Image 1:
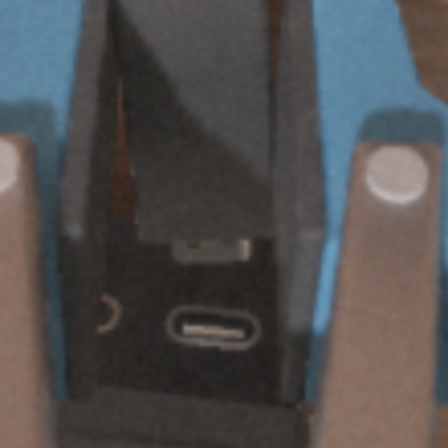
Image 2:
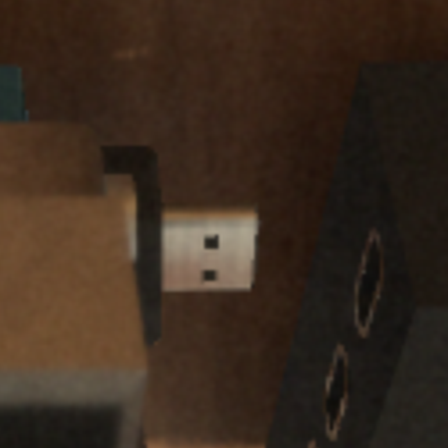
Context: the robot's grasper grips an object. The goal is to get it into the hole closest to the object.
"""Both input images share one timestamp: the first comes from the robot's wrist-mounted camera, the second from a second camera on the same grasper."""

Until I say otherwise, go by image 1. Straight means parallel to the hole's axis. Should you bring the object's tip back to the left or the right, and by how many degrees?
The left, 2°
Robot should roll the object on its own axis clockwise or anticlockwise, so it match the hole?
clockwise
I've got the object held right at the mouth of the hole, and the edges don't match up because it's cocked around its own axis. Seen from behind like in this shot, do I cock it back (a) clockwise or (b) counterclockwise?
a
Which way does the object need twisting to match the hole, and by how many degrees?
Clockwise, 8°
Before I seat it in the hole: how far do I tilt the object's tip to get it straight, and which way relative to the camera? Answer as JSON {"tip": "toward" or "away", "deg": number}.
{"tip": "away", "deg": 2}
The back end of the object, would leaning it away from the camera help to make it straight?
No
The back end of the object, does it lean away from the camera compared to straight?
Yes
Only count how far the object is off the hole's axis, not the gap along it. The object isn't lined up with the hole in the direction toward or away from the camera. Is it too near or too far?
Too far
